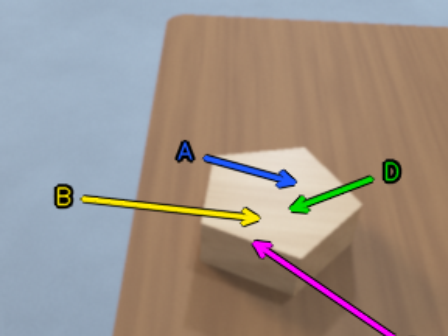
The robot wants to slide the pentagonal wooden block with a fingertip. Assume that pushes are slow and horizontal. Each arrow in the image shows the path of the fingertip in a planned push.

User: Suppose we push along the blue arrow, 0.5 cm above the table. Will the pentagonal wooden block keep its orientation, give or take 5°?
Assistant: No
